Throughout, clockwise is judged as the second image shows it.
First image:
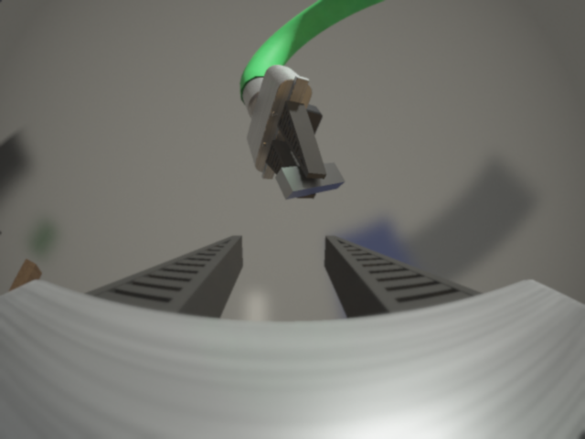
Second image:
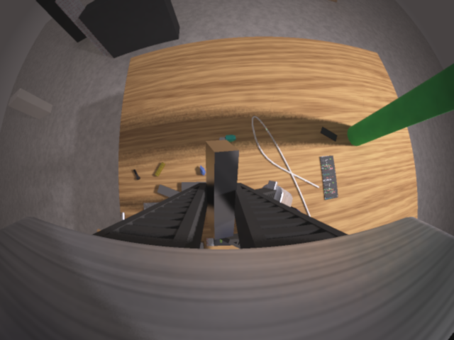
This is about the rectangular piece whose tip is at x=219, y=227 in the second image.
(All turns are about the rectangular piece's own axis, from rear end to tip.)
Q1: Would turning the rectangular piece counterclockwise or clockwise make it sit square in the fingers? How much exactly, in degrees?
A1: Clockwise, 16 degrees
